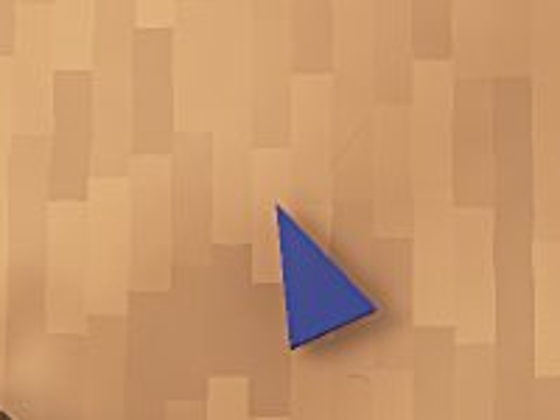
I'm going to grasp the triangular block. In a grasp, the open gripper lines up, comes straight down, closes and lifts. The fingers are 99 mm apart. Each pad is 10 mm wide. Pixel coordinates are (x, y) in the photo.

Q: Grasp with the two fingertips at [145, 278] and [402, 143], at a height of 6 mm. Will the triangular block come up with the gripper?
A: Yes.
